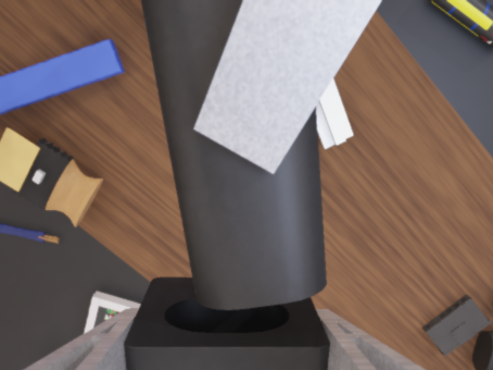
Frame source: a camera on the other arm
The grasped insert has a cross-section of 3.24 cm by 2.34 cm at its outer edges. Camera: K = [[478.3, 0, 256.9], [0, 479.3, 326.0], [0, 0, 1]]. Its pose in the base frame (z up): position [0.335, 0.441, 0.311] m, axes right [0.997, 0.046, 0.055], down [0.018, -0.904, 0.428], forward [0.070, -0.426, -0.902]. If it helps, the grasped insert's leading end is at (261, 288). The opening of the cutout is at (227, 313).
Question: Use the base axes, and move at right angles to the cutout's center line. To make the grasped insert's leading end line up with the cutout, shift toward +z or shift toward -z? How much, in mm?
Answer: -z, 5.0 mm
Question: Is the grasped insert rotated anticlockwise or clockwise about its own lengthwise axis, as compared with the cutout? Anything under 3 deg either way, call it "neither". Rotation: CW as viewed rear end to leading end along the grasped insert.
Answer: neither
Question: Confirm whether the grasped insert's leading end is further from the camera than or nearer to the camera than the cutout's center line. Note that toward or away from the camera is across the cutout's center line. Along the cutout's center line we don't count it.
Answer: Nearer
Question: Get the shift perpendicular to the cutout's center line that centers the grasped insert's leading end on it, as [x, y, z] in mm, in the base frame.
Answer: [-8.3, -0.2, -5.0]
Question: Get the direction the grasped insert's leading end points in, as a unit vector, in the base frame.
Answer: [0.16, -0.99, 0.01]
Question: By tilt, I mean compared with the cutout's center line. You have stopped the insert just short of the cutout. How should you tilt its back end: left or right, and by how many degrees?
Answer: Right, 8.2°
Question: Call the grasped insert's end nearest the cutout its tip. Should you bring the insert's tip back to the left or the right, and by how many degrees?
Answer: The left, 8.2°
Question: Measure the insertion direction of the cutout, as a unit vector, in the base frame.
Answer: [0.02, -1.00, 0.01]
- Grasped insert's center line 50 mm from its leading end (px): (232, 56)
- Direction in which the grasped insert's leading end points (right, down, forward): [0.12, 0.90, 0.42]
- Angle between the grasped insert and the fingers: 35.2 deg
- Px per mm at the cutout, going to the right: 3.8
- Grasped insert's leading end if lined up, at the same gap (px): (227, 281)
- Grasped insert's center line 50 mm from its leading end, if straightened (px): (268, 55)
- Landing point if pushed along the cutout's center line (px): (260, 321)
